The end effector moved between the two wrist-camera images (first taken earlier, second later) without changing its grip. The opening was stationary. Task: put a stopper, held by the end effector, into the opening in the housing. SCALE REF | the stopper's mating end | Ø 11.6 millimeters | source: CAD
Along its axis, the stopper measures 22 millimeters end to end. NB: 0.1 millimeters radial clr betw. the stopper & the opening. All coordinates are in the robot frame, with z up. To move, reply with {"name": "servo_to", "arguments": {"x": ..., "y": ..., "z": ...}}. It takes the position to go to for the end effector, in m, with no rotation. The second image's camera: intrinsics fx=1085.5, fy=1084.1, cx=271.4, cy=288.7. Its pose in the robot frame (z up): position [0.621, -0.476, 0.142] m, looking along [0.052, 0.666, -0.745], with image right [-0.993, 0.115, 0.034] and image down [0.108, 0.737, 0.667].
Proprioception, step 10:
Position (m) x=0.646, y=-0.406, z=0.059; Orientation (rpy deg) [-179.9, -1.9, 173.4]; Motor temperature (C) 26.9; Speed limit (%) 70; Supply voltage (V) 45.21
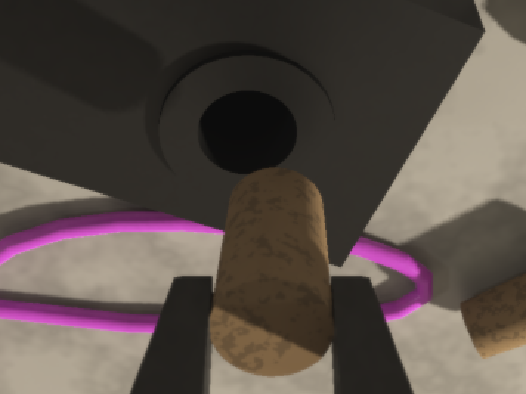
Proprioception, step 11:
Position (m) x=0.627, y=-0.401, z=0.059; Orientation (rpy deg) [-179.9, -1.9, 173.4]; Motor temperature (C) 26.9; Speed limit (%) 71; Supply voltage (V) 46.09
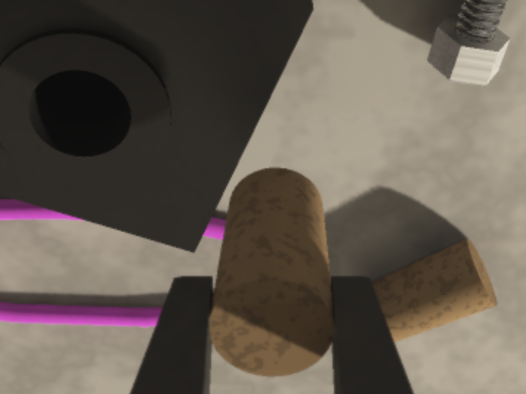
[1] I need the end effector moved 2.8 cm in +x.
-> {"name": "servo_to", "arguments": {"x": 0.655, "y": -0.401, "z": 0.059}}
